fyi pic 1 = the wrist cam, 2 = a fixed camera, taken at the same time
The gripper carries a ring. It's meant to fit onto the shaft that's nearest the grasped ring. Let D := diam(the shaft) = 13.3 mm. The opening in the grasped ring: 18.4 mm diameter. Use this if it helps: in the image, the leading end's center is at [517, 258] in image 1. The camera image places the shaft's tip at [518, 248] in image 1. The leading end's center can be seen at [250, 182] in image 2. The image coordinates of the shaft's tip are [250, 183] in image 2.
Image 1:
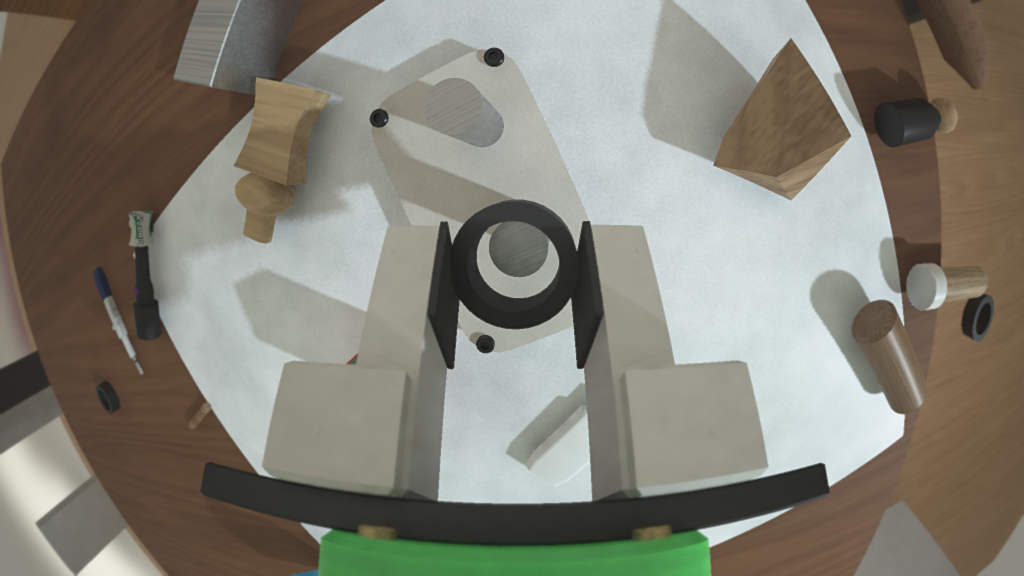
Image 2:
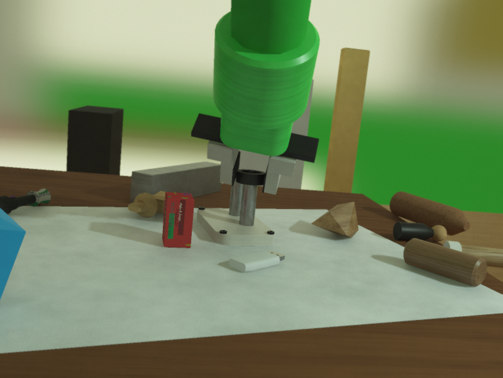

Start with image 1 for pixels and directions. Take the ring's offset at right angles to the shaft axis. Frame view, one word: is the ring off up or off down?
down
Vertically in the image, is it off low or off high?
Low
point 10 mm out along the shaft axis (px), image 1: [513, 256]
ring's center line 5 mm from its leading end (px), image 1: [515, 262]
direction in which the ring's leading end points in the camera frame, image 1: [0.12, -0.26, 0.96]
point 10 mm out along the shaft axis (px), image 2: [251, 172]
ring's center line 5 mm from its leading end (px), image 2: [250, 177]
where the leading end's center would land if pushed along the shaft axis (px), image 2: [250, 184]
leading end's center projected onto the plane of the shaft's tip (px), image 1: [518, 257]
